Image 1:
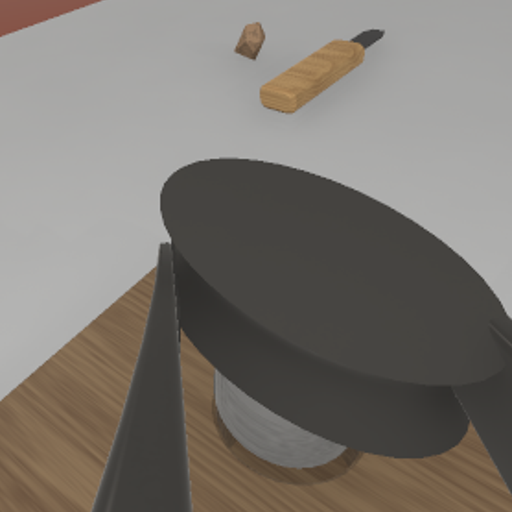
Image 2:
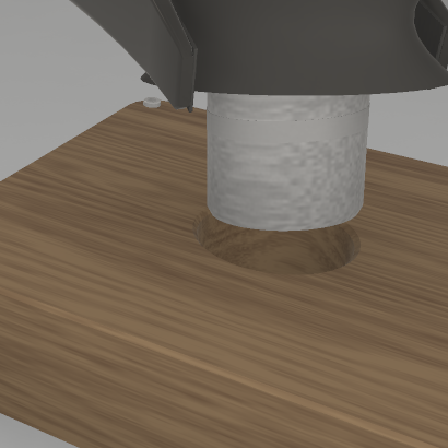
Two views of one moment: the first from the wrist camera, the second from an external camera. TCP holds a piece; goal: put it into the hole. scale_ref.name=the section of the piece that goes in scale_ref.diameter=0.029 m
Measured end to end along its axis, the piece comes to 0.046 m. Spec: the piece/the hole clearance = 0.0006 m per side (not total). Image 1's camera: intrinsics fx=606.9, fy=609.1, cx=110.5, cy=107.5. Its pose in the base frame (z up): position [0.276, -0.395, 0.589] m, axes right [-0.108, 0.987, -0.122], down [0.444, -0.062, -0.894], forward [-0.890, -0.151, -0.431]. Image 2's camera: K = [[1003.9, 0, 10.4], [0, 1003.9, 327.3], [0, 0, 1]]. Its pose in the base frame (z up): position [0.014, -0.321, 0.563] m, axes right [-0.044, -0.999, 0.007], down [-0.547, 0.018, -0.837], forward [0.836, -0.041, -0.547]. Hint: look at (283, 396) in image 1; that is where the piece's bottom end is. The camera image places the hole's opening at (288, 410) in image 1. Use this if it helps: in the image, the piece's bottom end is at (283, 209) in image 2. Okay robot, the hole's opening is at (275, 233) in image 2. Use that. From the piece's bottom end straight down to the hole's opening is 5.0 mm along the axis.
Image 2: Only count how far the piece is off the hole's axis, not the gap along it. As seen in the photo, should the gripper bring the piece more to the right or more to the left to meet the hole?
It should bring it more to the left.
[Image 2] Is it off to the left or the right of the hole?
right
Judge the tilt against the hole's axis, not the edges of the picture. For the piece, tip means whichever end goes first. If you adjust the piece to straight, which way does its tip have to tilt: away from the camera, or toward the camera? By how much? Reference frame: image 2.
Away from the camera, 9 degrees
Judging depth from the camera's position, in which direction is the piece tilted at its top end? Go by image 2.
Away from the camera's position
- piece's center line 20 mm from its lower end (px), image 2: (286, 104)
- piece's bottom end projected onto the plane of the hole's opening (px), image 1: (283, 412)
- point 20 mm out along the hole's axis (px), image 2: (291, 137)
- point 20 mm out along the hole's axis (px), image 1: (288, 341)
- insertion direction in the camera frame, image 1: [0.12, 0.89, 0.43]
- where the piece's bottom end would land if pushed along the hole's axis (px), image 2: (279, 232)
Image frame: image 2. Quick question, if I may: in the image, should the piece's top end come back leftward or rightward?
It should come back 8° rightward.
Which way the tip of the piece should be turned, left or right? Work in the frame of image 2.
It should be turned to the left.
